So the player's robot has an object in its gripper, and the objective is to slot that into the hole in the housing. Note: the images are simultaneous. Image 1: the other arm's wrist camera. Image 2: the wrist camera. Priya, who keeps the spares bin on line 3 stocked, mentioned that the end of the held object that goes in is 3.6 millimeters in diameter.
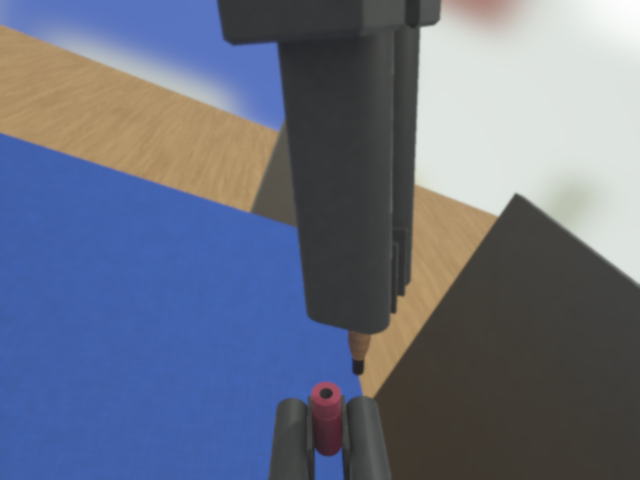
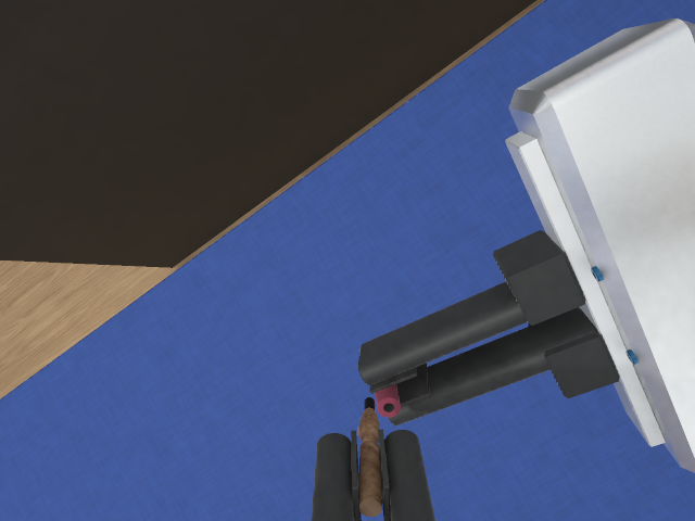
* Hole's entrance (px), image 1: [326, 393]
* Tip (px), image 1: [357, 371]
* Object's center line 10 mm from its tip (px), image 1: [358, 344]
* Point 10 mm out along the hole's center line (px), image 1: [325, 368]
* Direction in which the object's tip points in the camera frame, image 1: [0.02, 0.89, 0.45]
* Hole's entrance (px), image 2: [388, 407]
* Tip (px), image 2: [369, 401]
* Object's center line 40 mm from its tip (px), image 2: [370, 495]
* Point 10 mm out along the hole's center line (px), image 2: [391, 426]
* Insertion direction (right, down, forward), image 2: [0.01, -0.33, 0.94]
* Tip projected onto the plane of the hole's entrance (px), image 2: [368, 392]
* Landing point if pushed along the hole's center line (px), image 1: [357, 383]

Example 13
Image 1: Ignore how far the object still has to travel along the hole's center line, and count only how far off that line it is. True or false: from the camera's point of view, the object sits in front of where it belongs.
False

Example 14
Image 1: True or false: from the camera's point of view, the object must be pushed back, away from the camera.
False

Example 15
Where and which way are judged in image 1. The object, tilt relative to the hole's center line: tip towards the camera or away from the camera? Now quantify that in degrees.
Towards, 2°

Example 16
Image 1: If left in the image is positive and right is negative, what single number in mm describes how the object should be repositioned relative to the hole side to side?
+9.4 mm
